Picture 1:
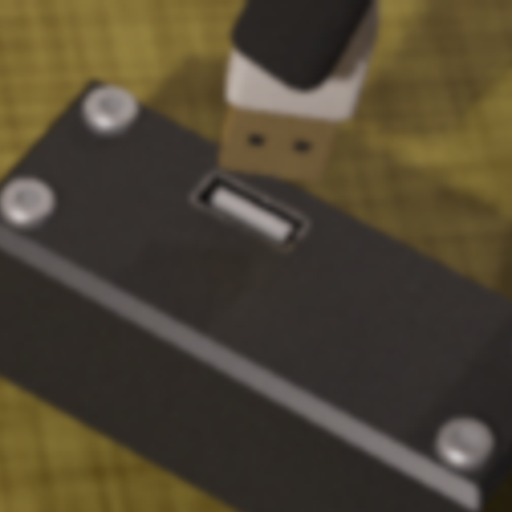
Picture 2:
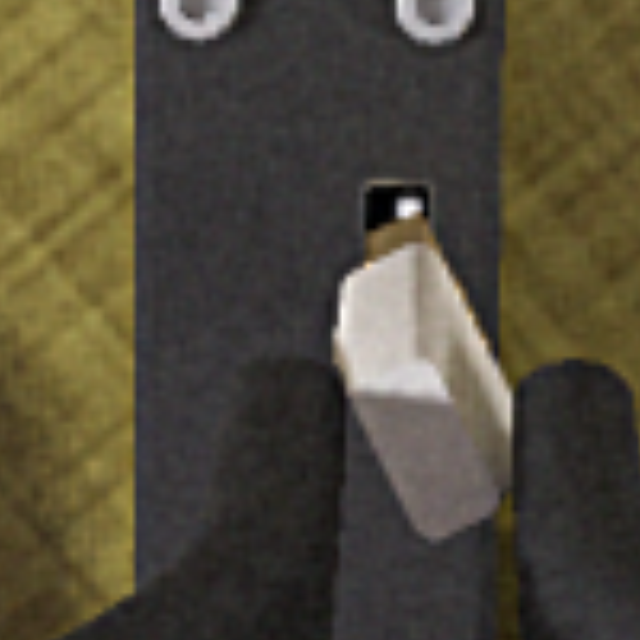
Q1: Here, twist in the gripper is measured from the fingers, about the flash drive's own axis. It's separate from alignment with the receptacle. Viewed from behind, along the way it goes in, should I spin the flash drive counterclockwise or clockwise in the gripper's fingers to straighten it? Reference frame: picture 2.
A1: clockwise
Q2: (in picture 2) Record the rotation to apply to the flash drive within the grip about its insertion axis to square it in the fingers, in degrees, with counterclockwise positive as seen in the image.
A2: -27°
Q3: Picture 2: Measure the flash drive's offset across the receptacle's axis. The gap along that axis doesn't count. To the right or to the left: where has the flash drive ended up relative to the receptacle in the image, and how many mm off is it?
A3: To the right, 2.5 mm
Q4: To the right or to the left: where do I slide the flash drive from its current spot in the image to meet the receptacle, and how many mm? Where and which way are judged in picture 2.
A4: To the left, 2.5 mm
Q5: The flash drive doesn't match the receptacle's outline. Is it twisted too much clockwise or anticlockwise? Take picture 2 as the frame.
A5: anticlockwise
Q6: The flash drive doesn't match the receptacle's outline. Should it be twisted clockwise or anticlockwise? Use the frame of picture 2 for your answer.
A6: clockwise
